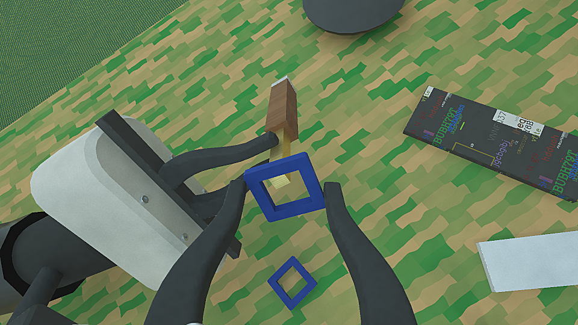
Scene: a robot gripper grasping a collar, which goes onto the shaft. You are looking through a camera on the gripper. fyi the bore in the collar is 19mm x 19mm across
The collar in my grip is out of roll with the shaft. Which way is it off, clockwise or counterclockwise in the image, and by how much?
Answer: Clockwise, by 9°.

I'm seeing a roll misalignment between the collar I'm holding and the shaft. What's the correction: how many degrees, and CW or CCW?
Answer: 9° CCW

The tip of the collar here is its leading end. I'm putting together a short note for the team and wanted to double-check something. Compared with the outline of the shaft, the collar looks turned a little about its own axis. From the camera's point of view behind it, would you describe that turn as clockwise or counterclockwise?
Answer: Clockwise

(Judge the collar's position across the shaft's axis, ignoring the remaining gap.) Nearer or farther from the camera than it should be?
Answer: farther

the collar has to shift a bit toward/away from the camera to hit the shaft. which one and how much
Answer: toward, 1.5 mm

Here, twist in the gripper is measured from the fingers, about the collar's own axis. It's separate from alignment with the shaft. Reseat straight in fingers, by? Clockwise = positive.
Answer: +22°

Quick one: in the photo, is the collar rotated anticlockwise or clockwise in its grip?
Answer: It's rotated anticlockwise in its grip.

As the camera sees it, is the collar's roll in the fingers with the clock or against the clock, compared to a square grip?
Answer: against the clock

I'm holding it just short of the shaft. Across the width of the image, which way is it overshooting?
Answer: To the right.

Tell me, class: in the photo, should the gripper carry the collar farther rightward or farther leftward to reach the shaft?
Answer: It should carry it farther leftward.
